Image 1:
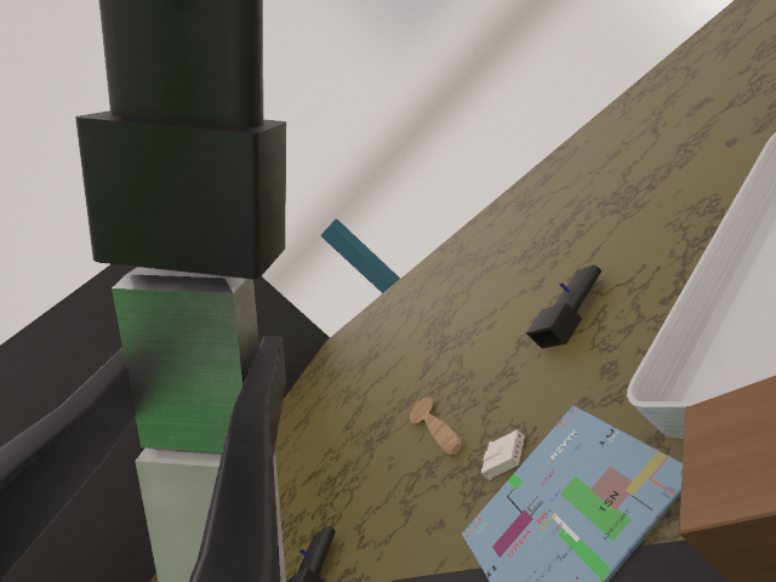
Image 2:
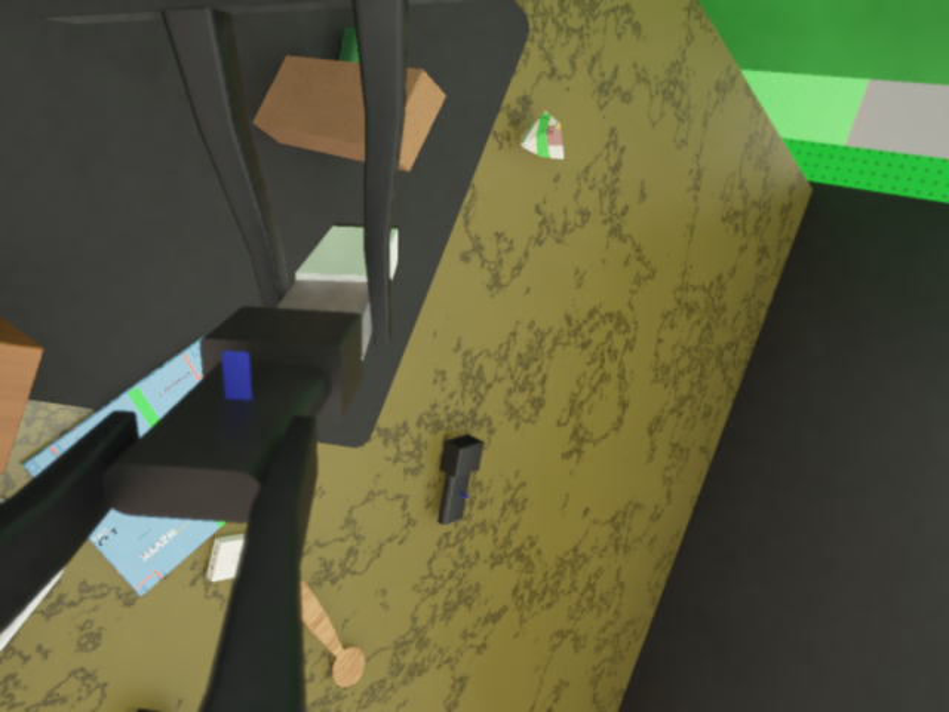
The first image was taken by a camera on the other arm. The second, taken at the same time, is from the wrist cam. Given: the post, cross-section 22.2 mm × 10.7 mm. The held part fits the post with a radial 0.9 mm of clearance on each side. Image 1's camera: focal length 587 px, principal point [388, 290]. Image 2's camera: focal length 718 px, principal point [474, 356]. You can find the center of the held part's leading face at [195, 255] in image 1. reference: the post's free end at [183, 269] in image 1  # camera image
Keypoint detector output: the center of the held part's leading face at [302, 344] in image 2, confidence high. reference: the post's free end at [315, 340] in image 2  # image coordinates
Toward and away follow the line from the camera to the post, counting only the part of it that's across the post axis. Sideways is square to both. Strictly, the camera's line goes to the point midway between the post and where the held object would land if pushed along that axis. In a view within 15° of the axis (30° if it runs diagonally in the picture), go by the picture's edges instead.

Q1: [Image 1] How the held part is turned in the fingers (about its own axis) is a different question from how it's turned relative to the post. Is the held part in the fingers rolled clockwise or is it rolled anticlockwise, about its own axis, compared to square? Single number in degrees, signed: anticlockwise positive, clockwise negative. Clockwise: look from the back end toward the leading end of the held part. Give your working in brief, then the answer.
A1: Across its leading end, its midline runs from [117, 246] to [274, 263]
Square in the fingers, that would run from [117, 246] to [274, 263]
So it's rolled about 0°
Answer: 0
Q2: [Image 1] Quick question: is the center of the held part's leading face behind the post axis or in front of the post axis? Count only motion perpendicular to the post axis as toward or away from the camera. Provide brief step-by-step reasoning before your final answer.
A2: Image 1: leading end at [195, 255], post at [183, 269]
Image 2: leading end at [302, 344], post at [315, 340]
Let g be the gap along the axis, d the offset away from image 1's camera, and s the offset to the right in image 1
s ≈ 2.3 mm
In image 1 it looks 2.4 mm out along the axis: 0.95 g + 0.31 d = 2.4
In image 2 it looks -2.4 mm across the axis (right is positive): 0.79 d - 0.61 s = -2.4
Solving: g = 2.9 mm, d = -1.3 mm
Answer: in front
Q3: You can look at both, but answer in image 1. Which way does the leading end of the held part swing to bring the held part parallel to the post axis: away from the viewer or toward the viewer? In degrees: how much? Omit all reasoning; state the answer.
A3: 2 deg toward
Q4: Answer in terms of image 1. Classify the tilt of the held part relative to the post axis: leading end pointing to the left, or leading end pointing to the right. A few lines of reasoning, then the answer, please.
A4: Leading end at [195, 255]
30 mm back along its center line: [185, 78]
If it were straight, that would be at [172, 77]
The difference has a component of 12.6 px to the right
At about 6.54 px/mm, that's 12.6 / 6.54 = 1.9 mm
Its back end leans asin(1.9 / 30) = 4° that way, so its leading end points to the left
Answer: left
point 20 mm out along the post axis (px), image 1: [168, 158]
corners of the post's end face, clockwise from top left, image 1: [126, 274], [144, 262], [237, 265], [225, 278]
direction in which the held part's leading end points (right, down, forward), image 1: [-0.07, 0.92, 0.38]
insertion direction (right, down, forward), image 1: [0.00, 0.93, 0.37]
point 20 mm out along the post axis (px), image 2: [299, 372]
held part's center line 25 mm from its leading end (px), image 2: [269, 384]
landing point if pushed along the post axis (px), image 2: [304, 340]
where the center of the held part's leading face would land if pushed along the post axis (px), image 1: [197, 270]
